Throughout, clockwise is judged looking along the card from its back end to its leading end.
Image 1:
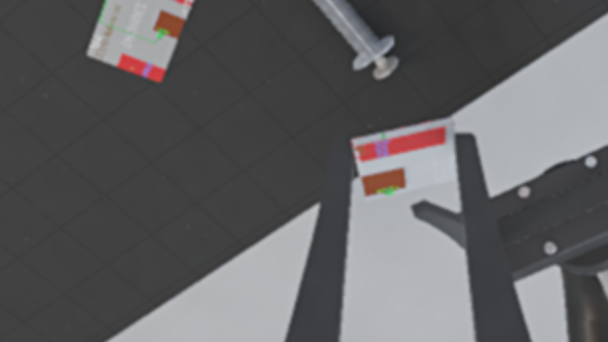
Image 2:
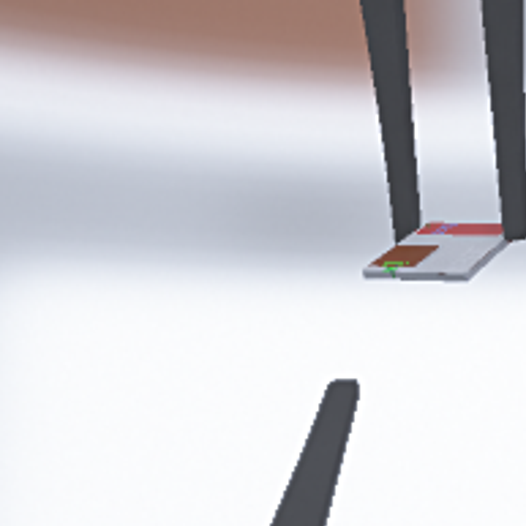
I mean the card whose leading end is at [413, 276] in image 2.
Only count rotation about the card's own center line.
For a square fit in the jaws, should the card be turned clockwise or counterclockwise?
clockwise
